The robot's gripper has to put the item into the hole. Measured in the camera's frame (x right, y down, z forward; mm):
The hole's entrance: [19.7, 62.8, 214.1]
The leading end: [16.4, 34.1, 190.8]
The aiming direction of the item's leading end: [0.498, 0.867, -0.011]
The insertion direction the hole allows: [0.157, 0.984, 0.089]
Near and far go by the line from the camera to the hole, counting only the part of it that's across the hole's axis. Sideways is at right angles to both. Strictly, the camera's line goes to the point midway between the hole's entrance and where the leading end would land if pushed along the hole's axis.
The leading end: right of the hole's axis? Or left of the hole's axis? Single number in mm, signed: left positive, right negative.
-2

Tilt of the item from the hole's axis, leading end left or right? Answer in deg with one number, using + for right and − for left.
21.1

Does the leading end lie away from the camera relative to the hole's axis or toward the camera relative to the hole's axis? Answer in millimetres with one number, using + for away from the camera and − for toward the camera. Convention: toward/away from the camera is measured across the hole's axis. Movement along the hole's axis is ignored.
-21

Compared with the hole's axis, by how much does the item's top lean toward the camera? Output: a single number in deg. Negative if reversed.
-4.7
